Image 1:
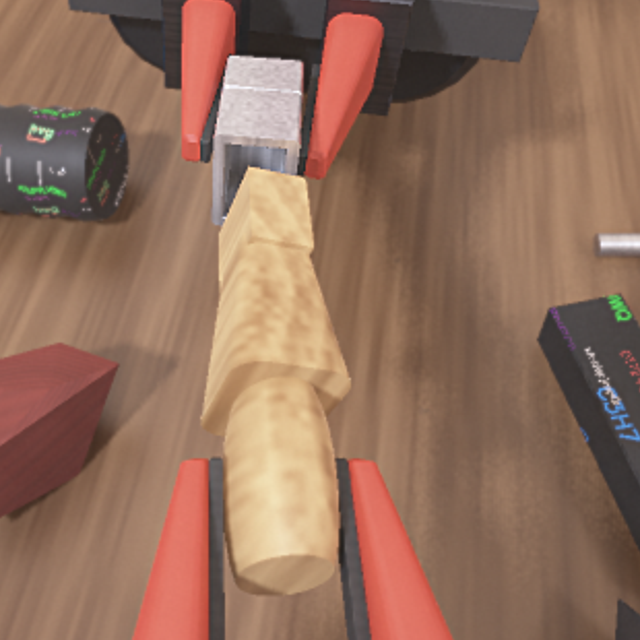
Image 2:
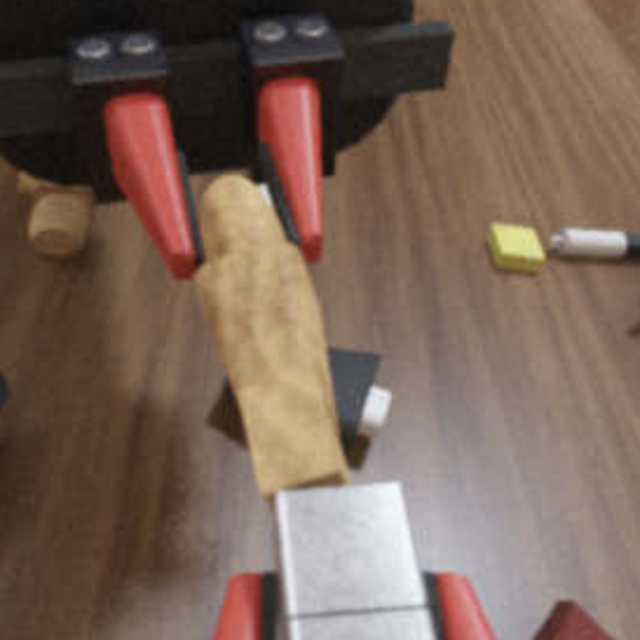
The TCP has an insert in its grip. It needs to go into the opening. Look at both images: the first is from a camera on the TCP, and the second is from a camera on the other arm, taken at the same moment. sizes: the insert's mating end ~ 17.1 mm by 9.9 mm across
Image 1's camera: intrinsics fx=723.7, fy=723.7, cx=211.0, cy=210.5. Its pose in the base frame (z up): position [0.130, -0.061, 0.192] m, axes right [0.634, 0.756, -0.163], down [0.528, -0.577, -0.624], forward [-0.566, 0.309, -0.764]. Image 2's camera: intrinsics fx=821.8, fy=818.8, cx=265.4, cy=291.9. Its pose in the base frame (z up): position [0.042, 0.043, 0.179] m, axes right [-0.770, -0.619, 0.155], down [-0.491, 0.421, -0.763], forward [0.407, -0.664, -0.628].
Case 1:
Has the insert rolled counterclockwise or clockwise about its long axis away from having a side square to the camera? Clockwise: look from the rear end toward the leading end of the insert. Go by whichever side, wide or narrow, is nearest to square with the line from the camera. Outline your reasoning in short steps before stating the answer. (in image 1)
Across its leading end, its midline runs from (234, 199) to (286, 209)
Square to the camera, that would run from (233, 206) to (287, 203)
So it's rolled about 21° clockwise
Answer: clockwise
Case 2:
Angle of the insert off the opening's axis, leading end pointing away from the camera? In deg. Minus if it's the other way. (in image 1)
-2
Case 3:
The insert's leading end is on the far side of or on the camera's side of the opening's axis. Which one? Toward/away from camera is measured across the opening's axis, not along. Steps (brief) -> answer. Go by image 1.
Image 1: leading end at (260, 204), opening at (253, 185)
Image 2: leading end at (316, 514), opening at (333, 533)
Let g be the gap along the axis, d the offset away from image 1's camera, and s the offset to the right in image 1
s ≈ 1.5 mm
In image 1 it looks 3.1 mm out along the axis: 0.68 g + 0.73 d - 0.01 s = 3.1
In image 2 it looks 2.5 mm out along the axis: 0.9 g - 0.43 d + 0.05 s = 2.5
Solving: g = 3.3 mm, d = 1.2 mm
Answer: far side
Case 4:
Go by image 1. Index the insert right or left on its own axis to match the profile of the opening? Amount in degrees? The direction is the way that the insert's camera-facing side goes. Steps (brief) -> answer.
Across its leading end, its midline runs from (234, 199) to (286, 209)
Matched to the opening, that would run from (233, 204) to (287, 204)
So it's rolled about 15° right
Answer: left, 15°
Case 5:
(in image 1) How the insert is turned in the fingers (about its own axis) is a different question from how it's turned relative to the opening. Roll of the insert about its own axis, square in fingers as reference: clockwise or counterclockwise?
clockwise
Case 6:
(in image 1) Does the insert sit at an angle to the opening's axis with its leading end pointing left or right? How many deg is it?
left, 6°
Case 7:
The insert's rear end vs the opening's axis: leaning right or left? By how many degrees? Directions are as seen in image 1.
right, 6°
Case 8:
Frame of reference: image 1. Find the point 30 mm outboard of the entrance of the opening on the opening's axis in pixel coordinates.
(238, 326)
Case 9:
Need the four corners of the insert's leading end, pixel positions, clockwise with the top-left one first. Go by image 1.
(248, 166), (302, 177), (270, 239), (220, 229)
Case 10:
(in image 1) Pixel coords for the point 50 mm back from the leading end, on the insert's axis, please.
(278, 496)
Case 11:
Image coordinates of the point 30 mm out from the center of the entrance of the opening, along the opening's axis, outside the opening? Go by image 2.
(304, 339)
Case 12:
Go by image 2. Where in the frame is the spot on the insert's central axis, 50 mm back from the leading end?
(245, 246)
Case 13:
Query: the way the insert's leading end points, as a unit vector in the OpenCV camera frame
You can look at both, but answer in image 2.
[0.19, 0.69, -0.69]
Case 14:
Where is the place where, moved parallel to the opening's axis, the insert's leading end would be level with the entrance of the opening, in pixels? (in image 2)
(320, 539)
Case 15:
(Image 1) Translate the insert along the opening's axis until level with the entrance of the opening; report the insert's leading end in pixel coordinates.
(261, 191)
